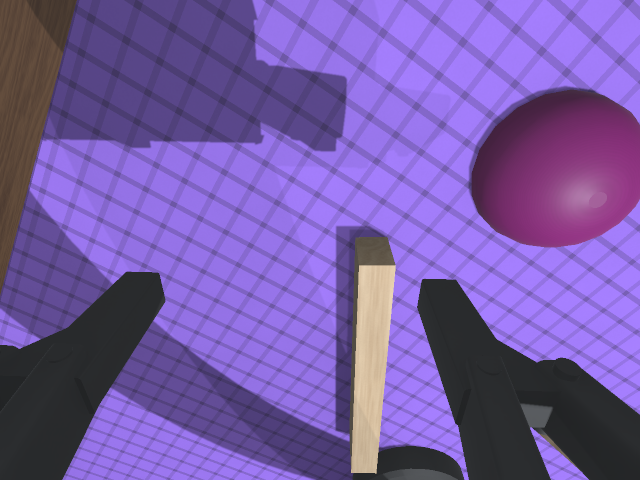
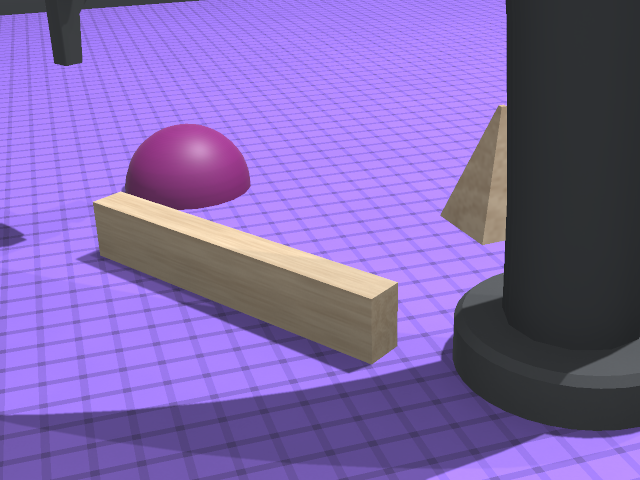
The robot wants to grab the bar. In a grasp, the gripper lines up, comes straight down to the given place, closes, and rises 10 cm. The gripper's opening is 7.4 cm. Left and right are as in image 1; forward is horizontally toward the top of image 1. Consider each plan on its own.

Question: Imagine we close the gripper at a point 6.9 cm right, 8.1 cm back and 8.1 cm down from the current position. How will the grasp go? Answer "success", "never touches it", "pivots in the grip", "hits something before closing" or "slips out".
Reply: hits something before closing

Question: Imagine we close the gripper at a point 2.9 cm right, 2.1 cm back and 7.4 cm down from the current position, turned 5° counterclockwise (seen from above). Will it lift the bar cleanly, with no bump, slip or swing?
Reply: No.

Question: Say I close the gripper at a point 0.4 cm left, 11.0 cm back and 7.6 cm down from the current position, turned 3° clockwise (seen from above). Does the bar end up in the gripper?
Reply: No

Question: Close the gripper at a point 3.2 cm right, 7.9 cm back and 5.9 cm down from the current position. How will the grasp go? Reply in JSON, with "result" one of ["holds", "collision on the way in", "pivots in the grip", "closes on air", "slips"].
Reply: {"result": "closes on air"}

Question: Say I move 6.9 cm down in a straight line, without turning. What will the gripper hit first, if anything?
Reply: Nothing
